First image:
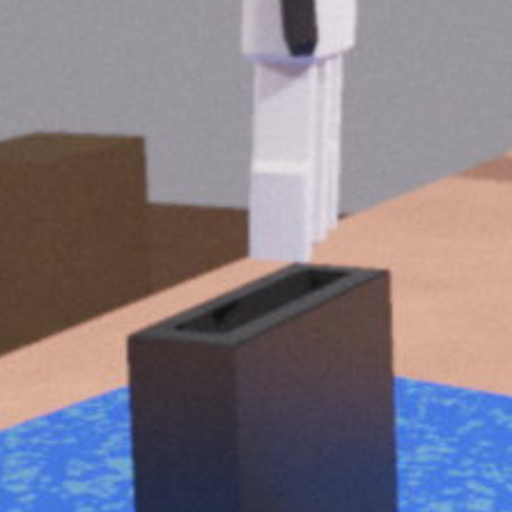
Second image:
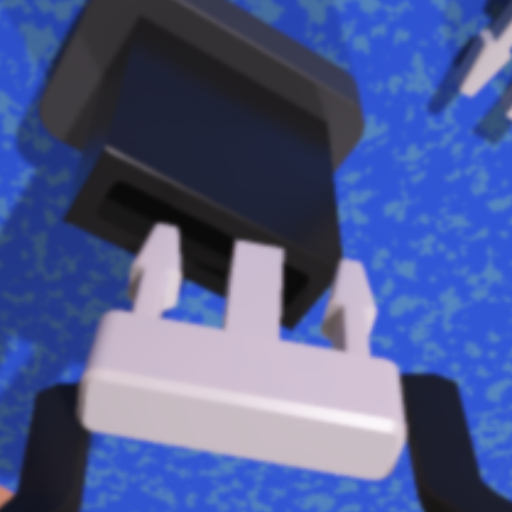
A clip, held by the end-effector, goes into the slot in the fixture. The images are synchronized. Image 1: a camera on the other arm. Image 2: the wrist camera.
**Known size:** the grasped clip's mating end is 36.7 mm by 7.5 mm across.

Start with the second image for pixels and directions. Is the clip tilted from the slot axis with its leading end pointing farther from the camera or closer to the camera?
farther
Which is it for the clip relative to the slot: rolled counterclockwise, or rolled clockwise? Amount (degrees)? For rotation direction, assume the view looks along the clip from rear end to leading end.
counterclockwise, 21 deg
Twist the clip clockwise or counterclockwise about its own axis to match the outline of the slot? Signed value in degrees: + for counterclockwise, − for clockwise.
-21
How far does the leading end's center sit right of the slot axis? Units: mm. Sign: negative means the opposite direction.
8.2
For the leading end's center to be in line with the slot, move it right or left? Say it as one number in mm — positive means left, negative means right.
8.2
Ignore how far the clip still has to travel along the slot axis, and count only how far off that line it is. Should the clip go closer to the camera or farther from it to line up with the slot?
Farther
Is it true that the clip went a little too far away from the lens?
No
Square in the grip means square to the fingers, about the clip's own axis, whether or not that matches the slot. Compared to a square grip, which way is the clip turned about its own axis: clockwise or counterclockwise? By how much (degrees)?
clockwise, 12 deg
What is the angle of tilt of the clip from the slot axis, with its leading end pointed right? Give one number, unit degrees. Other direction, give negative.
3
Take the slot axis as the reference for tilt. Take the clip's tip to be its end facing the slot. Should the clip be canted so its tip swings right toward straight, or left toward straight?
Left
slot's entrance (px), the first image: (267, 299)
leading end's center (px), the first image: (295, 240)
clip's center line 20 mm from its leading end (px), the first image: (300, 93)
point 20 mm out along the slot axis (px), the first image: (261, 158)
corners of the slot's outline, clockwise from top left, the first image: (167, 329), (304, 268), (355, 272), (224, 334)
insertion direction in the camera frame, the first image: [0.03, 1.00, 0.09]
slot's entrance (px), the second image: (205, 247)
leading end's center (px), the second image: (255, 263)
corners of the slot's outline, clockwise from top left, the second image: (116, 177), (312, 277), (285, 309), (93, 215)
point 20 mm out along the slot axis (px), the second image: (199, 322)
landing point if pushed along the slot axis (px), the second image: (255, 228)
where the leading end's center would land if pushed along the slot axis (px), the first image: (298, 311)
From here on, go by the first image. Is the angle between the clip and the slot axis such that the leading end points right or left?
left
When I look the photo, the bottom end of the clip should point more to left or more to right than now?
right
